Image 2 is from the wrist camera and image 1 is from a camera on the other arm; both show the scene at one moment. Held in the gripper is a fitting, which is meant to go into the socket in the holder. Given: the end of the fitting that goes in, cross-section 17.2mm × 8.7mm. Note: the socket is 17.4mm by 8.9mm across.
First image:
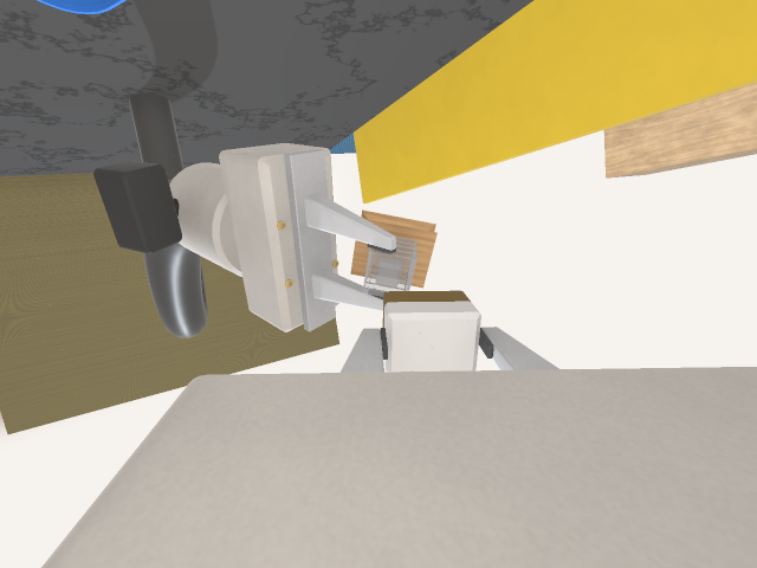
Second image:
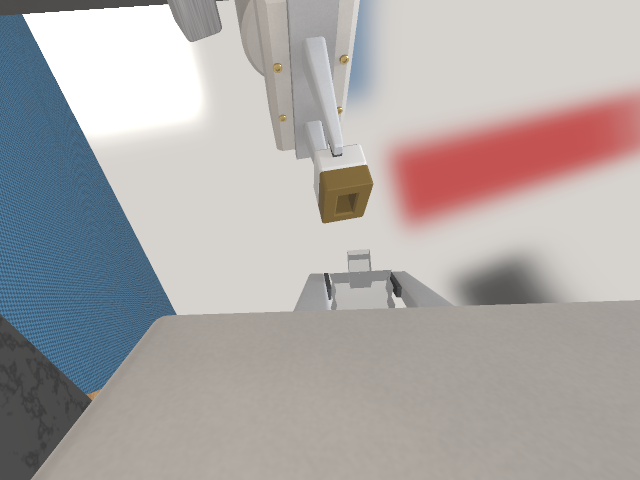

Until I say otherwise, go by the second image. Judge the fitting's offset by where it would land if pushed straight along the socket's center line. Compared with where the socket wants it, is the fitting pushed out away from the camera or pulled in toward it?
Pulled in

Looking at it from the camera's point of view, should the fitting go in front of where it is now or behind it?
behind

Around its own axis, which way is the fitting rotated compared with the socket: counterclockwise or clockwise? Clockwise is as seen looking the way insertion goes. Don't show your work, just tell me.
Counterclockwise

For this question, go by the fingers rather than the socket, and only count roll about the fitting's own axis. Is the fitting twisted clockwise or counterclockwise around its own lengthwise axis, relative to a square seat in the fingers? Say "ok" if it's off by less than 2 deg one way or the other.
Counterclockwise

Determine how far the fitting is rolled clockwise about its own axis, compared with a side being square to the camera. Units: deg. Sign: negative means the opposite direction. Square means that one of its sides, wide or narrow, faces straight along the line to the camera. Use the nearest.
0.7

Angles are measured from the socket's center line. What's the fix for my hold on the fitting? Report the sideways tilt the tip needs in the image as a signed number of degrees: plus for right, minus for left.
-11.0°

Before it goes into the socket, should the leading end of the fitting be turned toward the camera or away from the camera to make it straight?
away

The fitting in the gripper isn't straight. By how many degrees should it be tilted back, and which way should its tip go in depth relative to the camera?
4.8°, tip away from the camera
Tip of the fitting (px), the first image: (387, 285)
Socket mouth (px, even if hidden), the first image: (422, 318)
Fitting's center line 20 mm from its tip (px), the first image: (390, 267)
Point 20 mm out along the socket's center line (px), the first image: (415, 300)
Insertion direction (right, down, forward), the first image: [0.03, 0.33, -0.94]
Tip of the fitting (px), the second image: (358, 255)
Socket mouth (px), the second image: (346, 205)
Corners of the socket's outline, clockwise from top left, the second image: (338, 197), (357, 193), (352, 212), (335, 215)
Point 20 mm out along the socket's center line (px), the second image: (356, 242)
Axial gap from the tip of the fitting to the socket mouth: 31 mm
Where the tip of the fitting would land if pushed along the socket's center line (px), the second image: (341, 192)
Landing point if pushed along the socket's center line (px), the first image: (392, 309)
